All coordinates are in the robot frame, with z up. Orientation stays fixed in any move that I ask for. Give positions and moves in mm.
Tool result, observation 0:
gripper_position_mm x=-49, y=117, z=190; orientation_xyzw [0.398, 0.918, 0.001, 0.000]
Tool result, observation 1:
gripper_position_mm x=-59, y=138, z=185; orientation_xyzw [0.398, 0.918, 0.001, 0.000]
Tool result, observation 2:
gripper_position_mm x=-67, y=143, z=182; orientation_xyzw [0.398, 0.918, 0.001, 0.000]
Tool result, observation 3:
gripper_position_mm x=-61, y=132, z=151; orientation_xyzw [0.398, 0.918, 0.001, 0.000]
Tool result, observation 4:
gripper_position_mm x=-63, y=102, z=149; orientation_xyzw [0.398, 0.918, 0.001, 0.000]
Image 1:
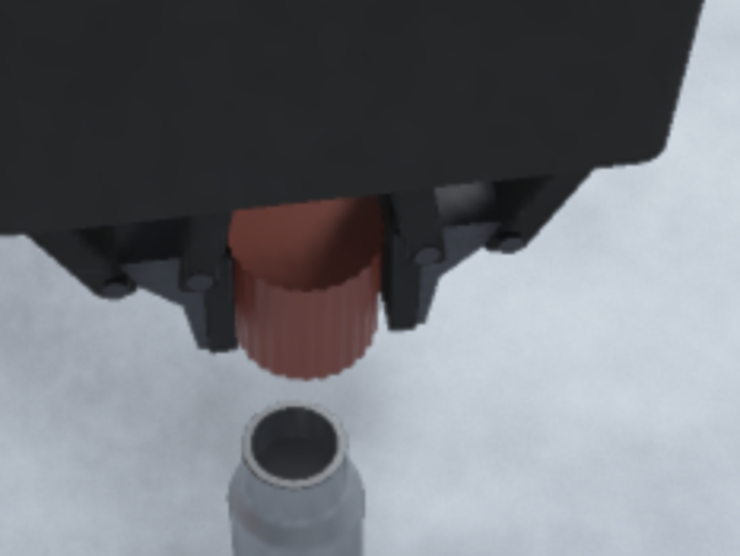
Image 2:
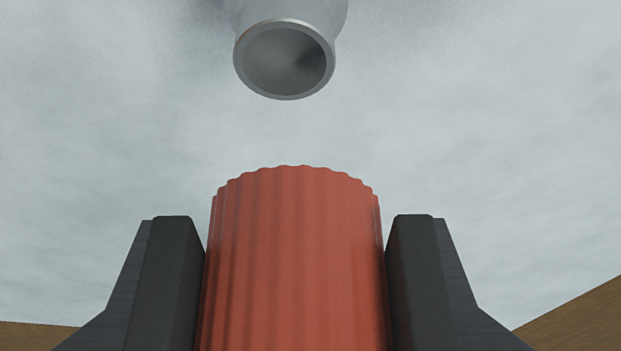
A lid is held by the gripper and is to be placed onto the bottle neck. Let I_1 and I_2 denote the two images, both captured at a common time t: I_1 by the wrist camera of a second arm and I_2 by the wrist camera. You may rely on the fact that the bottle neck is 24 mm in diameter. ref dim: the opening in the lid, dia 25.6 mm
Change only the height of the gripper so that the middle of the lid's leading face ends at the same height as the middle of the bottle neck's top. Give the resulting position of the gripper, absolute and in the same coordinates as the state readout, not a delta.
x=-63, y=102, z=107
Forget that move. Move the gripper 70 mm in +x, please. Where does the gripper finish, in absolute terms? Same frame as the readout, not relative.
x=7, y=102, z=149
